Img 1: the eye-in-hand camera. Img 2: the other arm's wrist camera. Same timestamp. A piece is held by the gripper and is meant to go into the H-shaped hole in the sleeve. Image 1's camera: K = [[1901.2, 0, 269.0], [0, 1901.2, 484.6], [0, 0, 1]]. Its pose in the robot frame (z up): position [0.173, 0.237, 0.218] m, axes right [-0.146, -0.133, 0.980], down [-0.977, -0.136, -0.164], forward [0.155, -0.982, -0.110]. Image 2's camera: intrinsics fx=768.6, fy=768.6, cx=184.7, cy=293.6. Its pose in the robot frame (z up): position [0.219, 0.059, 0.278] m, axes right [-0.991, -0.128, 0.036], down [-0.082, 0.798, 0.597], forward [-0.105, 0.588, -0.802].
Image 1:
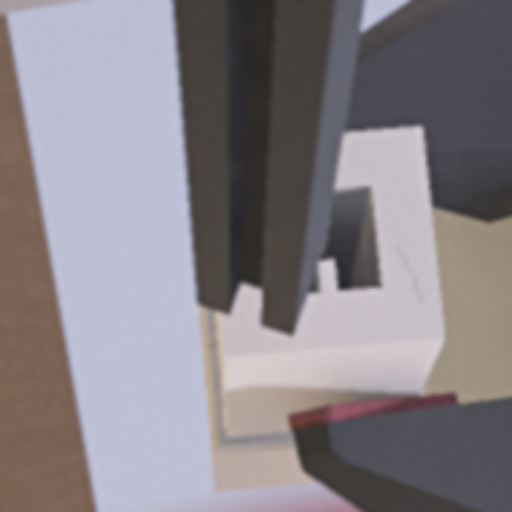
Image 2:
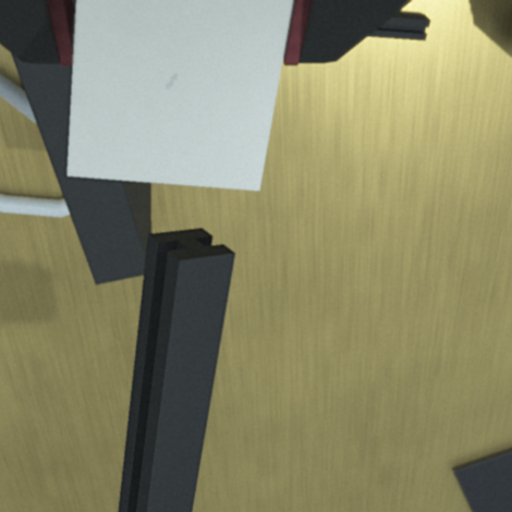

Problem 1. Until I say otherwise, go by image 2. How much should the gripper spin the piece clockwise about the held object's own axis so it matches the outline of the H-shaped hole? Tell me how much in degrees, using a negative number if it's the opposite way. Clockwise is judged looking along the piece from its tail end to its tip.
-24

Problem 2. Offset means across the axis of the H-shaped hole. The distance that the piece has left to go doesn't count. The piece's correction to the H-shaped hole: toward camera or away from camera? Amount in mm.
Toward camera, 6.3 mm.

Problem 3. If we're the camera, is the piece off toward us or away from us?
away from us

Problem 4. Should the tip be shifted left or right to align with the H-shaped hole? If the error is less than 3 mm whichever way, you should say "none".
Left
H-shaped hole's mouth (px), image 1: [324, 240]
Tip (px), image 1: [261, 274]
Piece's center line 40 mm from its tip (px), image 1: [271, 62]
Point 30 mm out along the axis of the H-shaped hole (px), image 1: [346, 103]
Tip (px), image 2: [191, 243]
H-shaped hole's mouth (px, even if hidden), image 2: [157, 153]
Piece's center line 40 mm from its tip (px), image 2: [154, 508]
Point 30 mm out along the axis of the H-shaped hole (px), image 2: [130, 401]
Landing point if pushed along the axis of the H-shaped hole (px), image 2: [205, 141]
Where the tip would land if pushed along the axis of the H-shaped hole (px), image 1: [259, 315]

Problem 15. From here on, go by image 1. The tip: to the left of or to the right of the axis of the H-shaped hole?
Left

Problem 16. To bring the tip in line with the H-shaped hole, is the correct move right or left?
Right
